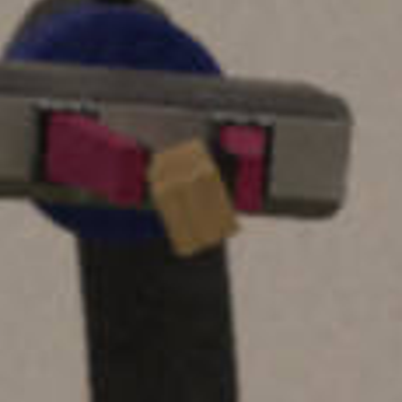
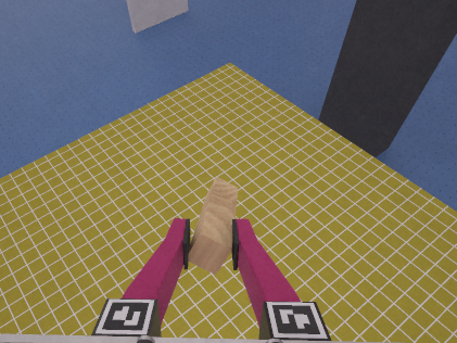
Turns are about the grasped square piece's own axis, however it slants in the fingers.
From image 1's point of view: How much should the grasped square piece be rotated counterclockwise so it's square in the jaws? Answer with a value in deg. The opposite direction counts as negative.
-27
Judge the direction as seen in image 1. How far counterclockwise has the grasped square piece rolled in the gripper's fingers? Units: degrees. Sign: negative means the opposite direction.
27
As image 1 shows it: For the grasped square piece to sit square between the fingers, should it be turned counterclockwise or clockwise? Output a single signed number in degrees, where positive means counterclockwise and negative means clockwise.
-27
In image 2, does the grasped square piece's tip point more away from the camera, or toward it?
away
